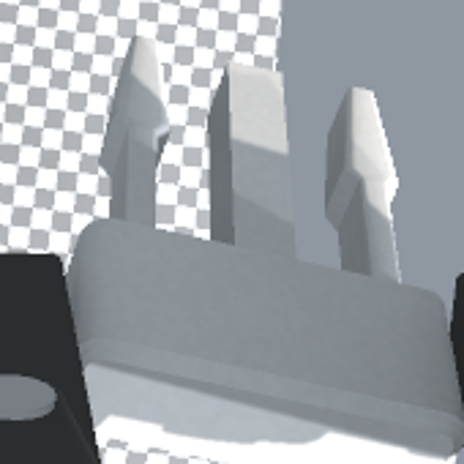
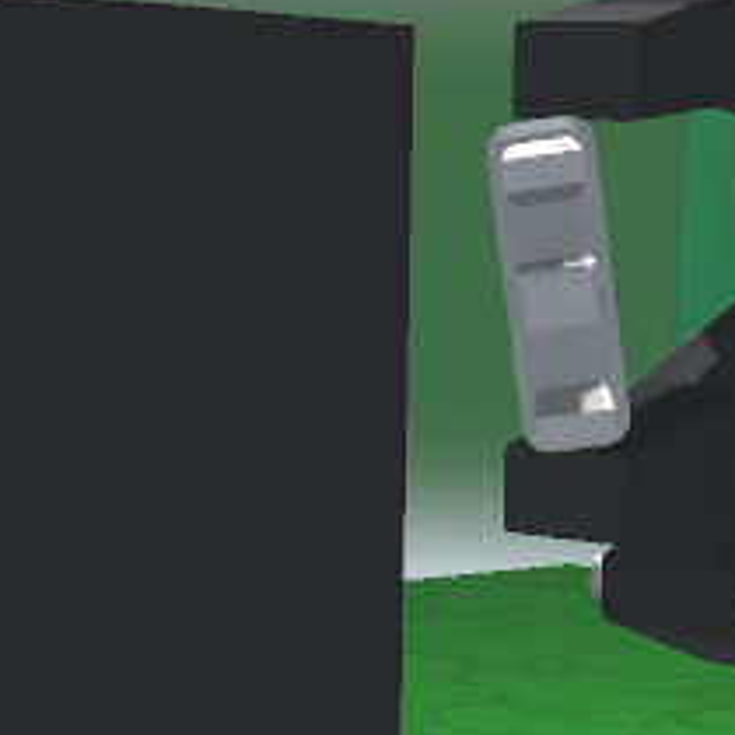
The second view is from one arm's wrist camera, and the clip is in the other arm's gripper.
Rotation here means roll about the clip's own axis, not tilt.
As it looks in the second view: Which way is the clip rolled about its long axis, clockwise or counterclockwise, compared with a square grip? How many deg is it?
9° counterclockwise

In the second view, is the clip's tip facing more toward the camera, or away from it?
toward

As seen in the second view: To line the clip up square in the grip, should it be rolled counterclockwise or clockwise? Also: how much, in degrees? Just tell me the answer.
9° clockwise

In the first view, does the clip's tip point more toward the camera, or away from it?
away

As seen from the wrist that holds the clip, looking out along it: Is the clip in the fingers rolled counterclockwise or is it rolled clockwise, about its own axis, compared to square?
clockwise

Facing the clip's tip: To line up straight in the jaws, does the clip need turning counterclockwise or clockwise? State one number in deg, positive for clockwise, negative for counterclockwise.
9
